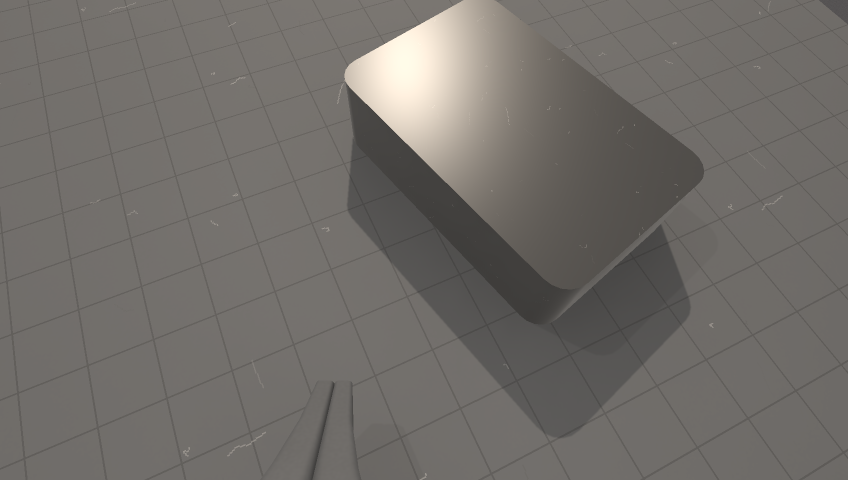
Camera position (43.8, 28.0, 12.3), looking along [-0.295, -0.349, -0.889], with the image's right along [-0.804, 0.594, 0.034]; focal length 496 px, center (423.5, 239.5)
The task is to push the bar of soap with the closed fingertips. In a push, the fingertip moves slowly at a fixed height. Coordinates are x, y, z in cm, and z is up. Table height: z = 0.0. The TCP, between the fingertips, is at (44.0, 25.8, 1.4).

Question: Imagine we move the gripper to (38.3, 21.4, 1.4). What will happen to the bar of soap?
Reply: It slides, and turns clockwise by about 20° (seen from above).

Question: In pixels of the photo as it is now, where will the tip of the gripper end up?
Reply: (426, 142)

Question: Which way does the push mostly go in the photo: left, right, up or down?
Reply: up

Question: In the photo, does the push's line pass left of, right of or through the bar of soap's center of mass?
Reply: Left of it
